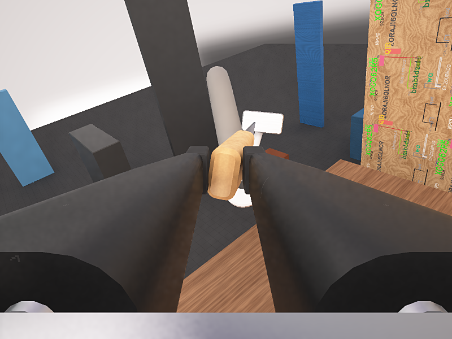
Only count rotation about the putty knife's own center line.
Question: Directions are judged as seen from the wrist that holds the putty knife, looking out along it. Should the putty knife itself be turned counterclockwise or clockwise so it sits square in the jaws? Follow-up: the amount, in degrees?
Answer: 8.7 deg counterclockwise

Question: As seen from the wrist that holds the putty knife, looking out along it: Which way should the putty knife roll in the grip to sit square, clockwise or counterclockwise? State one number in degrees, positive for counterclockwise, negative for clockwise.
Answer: 8.7
